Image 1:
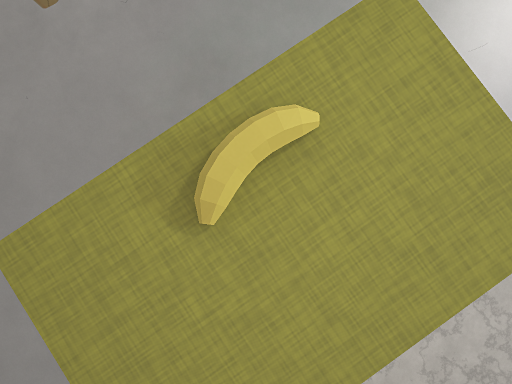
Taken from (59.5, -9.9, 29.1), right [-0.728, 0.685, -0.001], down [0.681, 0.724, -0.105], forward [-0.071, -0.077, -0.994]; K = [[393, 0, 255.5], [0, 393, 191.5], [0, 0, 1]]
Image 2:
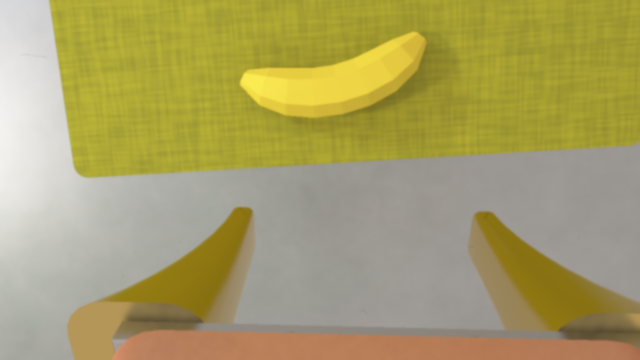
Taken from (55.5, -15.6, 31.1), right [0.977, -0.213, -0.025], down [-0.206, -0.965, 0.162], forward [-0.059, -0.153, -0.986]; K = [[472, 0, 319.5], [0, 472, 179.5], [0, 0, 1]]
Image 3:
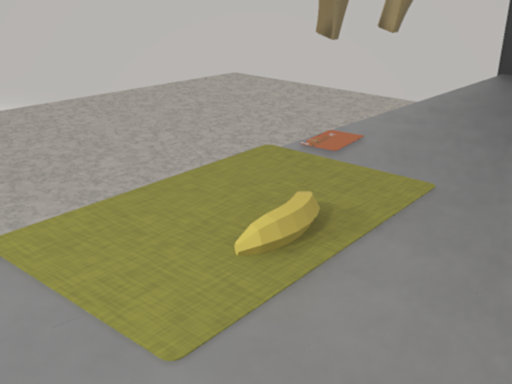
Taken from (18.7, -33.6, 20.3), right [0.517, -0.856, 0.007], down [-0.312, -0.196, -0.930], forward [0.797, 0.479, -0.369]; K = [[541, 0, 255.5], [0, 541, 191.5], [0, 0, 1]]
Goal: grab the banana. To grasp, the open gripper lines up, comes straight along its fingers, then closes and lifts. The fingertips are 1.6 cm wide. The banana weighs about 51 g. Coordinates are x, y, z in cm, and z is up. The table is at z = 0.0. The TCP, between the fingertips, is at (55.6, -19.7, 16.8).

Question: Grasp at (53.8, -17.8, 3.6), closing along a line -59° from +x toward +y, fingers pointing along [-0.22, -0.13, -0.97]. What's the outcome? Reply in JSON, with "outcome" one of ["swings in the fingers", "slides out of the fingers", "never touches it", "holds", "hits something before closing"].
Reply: {"outcome": "never touches it"}
